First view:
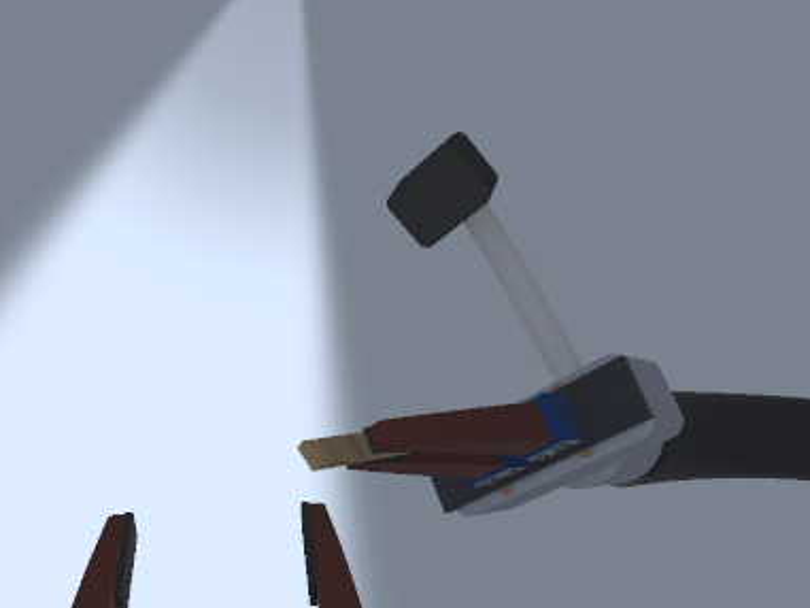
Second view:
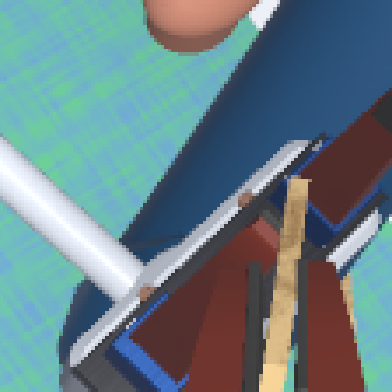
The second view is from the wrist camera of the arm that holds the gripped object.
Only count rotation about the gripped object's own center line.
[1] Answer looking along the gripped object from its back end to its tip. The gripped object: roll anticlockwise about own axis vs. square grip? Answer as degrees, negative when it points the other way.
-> -13
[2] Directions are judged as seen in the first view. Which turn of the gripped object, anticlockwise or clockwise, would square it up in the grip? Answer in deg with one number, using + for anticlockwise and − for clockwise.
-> -13
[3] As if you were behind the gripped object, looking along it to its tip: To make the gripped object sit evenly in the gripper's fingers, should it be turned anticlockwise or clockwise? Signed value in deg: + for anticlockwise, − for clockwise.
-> 13
